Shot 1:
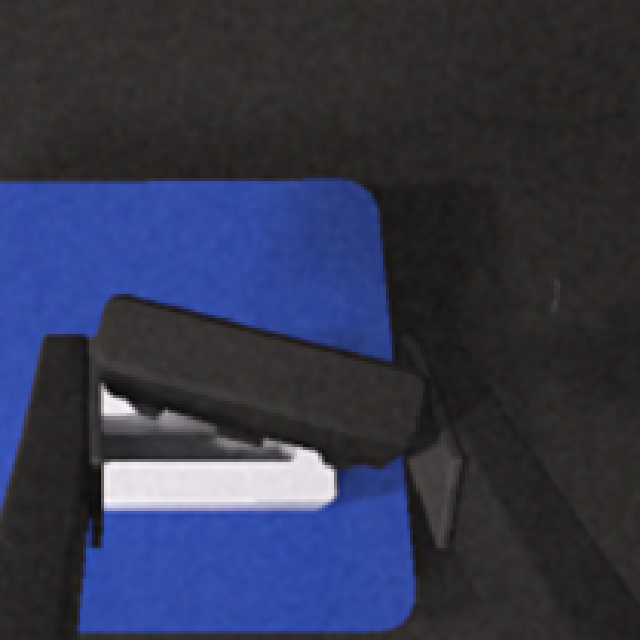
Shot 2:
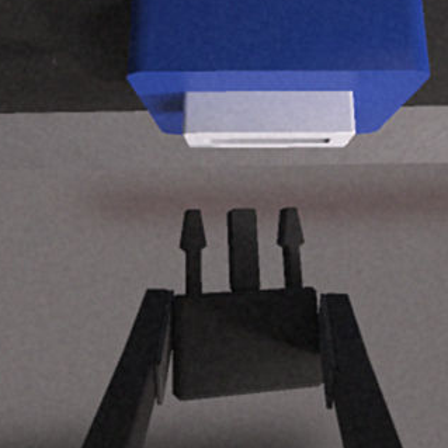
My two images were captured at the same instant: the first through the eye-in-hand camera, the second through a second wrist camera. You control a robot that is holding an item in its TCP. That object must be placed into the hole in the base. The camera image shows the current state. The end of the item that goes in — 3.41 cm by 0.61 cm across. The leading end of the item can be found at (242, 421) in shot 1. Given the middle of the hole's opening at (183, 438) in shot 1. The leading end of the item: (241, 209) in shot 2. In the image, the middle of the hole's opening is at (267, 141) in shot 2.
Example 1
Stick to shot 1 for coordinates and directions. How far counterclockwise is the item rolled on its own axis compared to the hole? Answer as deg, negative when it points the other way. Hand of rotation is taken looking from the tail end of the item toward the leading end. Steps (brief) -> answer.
Across its leading end, its midline runs from (140, 393) to (348, 450)
Matched to the hole, that would run from (136, 422) to (349, 420)
So it's rolled about 16° clockwise
So: -16
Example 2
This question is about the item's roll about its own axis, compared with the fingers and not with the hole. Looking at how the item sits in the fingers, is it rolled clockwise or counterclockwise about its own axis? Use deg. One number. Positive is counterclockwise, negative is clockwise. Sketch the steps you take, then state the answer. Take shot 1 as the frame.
Across its leading end, its midline runs from (140, 393) to (348, 450)
Square in the fingers, that would run from (136, 422) to (349, 420)
So it's rolled about 16° clockwise
So: -16
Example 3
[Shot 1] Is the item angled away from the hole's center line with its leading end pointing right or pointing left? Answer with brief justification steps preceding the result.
Leading end at (242, 421)
30 mm back along its center line: (253, 387)
If it were straight, that would be at (264, 381)
The difference has a component of 11.1 px left
At about 8.11 px/mm, that's 11.1 / 8.11 = 1.4 mm
Its tail end leans asin(1.4 / 30) = 3° that way, so its leading end points right
So: Right
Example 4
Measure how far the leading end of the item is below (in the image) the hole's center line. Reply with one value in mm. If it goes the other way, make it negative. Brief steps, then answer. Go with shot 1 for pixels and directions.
Leading end at (242, 421), hole at (183, 438)
Gap along the axis ≈ 19.1 mm
Pushed straight in, it lands at (232, 441)
Its miss has a component of 3.5 px down in the image
Scale that way ≈ 6.48 px/mm
Offset = 3.5 / 6.48 = 0.5 mm
So: 0.5
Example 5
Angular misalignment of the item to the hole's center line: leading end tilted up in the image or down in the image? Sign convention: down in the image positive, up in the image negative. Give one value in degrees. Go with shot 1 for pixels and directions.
-1
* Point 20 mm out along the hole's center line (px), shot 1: (190, 417)
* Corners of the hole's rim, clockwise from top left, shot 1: (71, 414), (294, 413), (297, 462), (71, 463)
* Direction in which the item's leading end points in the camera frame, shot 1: [0.07, 0.39, 0.92]
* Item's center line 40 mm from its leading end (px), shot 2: (248, 372)
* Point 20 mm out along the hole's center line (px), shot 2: (269, 212)
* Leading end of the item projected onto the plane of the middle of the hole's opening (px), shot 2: (241, 140)
